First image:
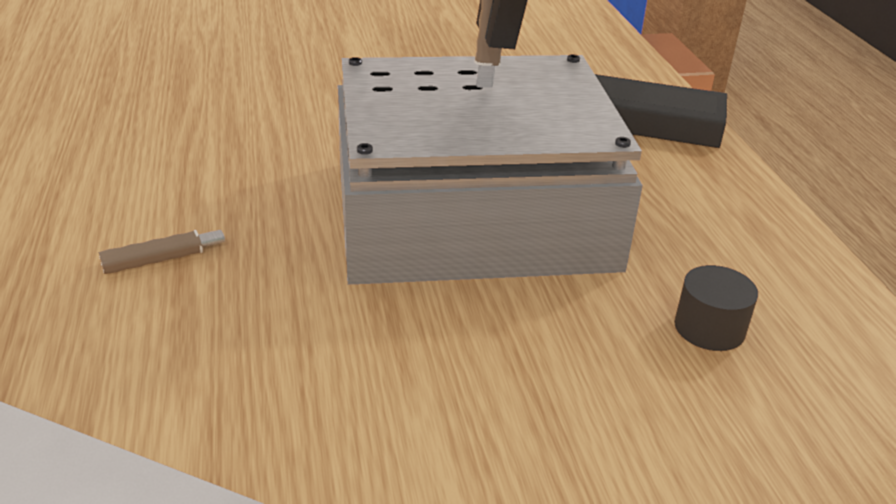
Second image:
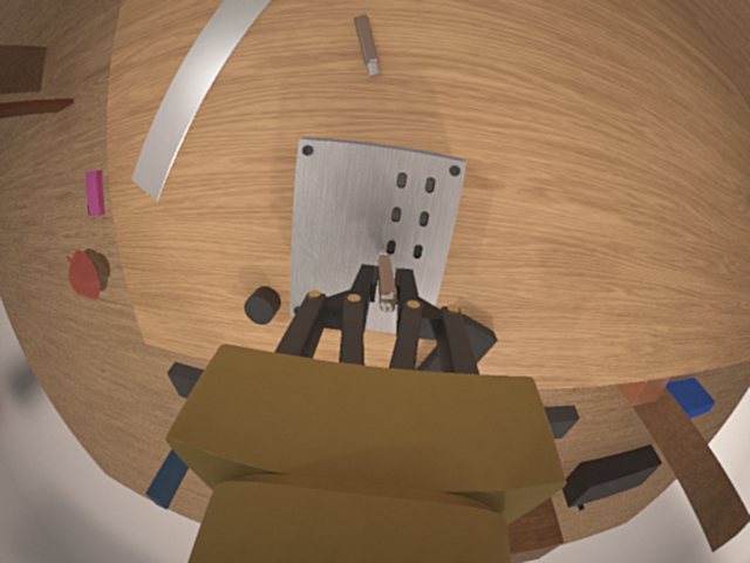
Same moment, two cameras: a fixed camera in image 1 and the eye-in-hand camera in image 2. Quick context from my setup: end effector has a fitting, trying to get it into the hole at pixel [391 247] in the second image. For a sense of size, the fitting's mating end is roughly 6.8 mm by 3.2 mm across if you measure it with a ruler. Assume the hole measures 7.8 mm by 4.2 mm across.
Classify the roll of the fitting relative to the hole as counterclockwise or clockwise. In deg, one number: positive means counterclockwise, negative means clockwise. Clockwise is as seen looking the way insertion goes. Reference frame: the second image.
+3

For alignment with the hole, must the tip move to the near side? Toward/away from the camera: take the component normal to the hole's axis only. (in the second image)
yes

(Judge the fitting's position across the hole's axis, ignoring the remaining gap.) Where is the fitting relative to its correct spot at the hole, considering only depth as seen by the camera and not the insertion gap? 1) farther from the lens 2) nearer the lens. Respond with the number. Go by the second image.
1

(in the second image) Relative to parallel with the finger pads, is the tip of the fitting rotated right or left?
left

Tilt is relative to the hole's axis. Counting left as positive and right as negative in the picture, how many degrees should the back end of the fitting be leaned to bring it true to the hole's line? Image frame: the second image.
6°

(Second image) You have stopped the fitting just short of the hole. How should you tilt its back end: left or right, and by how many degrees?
Left, 6°

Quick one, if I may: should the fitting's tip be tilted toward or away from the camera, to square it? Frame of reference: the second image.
Away
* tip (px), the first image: (484, 86)
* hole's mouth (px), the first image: (472, 87)
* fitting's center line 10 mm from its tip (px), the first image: (487, 61)
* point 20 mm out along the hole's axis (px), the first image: (475, 40)
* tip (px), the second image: (382, 255)
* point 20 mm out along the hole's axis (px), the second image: (390, 260)
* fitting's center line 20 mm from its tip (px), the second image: (384, 272)
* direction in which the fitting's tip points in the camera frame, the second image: [-0.03, -0.48, 0.87]
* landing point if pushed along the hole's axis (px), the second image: (382, 253)
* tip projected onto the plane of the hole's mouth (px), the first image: (484, 91)
